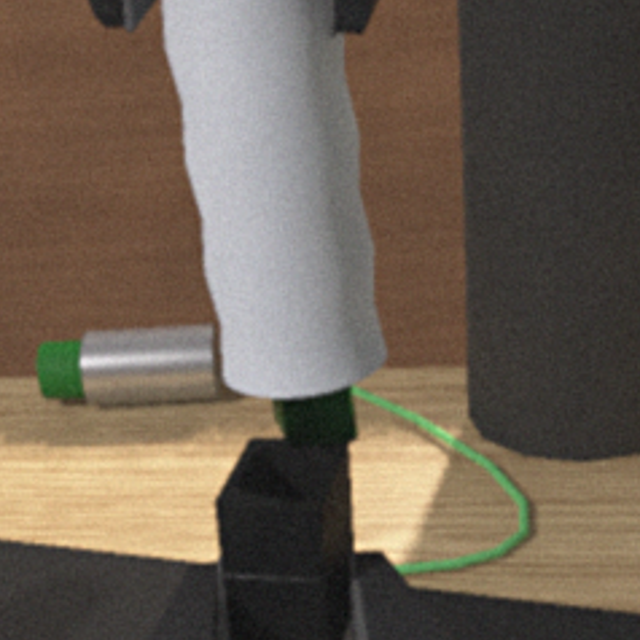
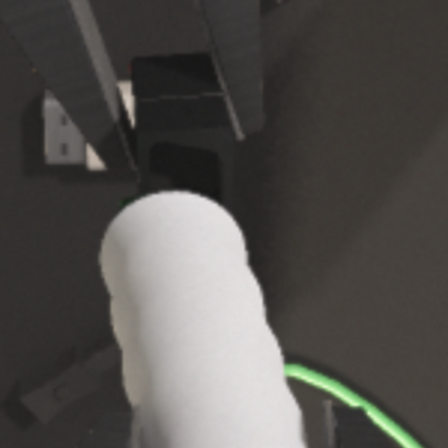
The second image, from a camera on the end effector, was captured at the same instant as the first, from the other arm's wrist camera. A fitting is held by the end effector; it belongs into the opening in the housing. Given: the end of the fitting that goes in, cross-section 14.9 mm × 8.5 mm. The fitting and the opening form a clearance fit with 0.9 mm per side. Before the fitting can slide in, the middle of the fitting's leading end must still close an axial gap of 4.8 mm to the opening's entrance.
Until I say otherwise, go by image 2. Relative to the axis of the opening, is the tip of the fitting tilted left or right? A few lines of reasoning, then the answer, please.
Tip at (164, 225)
30 mm back along its center line: (197, 349)
If it were straight, that would be at (178, 351)
The difference has a component of 19.2 px right
At about 7.77 px/mm, that's 19.2 / 7.77 = 2.5 mm
Its back end leans asin(2.5 / 30) = 5° that way, so its tip points left
Answer: Left
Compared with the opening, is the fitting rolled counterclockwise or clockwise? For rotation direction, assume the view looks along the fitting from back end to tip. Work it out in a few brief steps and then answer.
Across its tip, its midline runs from (139, 238) to (190, 213)
Matched to the opening, that would run from (136, 229) to (192, 222)
So it's rolled about 23° counterclockwise
Answer: Counterclockwise
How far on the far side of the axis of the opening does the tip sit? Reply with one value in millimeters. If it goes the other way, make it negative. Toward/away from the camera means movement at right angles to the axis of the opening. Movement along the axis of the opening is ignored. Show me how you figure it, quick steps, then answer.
Image 2: tip at (164, 225), opening at (186, 190)
Image 1: tip at (314, 427), opening at (284, 470)
Let g be the gap along the axis, d the offset away from image 2's camera, and s the offset to the right in image 2
s ≈ -3.8 mm
In image 2 it looks 4.6 mm out along the axis: 0.52 g + 0.85 d + 0.01 s = 4.6
In image 1 it looks 5.1 mm out along the axis: 0.9 g + 0.42 d + 0.08 s = 5.1
Solving: g = 4.8 mm, d = 2.5 mm
Answer: 2.5
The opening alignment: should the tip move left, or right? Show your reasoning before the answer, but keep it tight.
Tip at (164, 225), opening at (186, 190)
Gap along the axis ≈ 4.8 mm
Pushed straight in, it lands at (162, 208)
Its miss has a component of 26.0 px left
Scale that way ≈ 6.88 px/mm
Offset = 26.0 / 6.88 = 3.8 mm
Answer: Right
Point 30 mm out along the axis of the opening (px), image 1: (266, 238)
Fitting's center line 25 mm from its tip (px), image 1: (284, 233)
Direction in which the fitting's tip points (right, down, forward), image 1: [0.17, 0.89, 0.43]
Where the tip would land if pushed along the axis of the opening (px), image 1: (316, 462)
